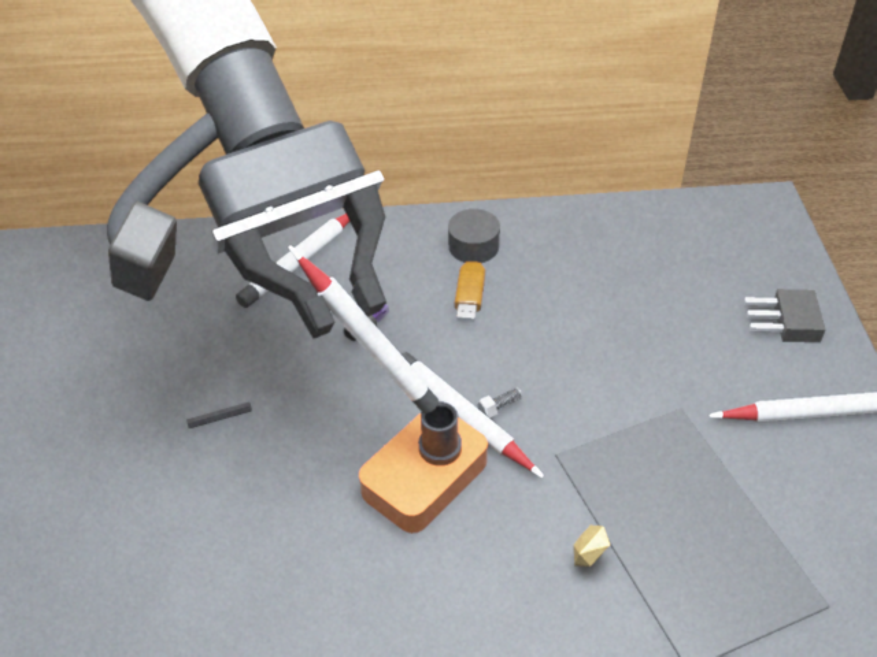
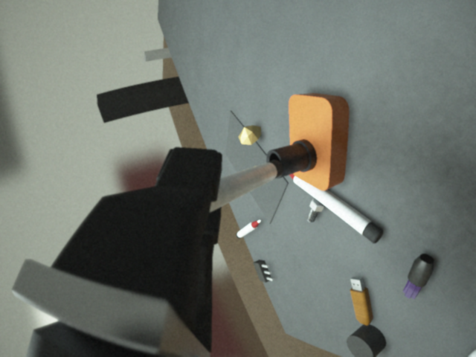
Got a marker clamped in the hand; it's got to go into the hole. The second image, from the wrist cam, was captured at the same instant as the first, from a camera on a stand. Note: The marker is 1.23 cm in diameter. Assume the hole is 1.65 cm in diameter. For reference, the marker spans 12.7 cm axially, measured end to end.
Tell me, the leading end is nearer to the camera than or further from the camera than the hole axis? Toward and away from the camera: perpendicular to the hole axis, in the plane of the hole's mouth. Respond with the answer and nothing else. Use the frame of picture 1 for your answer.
further
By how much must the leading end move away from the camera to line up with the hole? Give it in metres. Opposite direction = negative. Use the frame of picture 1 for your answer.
-0.0045
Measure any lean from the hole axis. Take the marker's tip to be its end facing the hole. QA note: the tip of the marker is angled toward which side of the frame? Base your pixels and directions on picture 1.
Right
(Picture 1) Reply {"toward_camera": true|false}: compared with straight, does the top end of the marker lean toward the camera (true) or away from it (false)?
{"toward_camera": false}
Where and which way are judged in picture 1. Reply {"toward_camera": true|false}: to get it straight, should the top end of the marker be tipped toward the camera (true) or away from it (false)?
{"toward_camera": true}
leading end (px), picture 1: [430, 406]
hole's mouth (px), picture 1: [439, 415]
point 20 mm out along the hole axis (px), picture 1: [438, 393]
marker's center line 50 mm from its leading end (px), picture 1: [379, 347]
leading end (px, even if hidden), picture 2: [275, 168]
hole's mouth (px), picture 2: [273, 164]
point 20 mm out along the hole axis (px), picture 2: [250, 171]
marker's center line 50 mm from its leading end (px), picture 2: [238, 184]
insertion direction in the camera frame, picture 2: [0.89, -0.27, 0.37]
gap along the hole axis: 0.0031 m
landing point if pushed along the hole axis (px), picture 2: [279, 167]
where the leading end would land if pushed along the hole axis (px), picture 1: [430, 409]
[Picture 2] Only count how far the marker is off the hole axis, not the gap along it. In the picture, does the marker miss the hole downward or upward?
It misses downward in the picture.
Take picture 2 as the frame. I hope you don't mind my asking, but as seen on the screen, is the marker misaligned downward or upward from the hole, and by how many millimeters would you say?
Downward, 3.1 mm
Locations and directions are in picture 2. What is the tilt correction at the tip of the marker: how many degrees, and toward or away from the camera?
35° toward the camera
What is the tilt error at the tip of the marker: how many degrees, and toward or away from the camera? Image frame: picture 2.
35° away from the camera
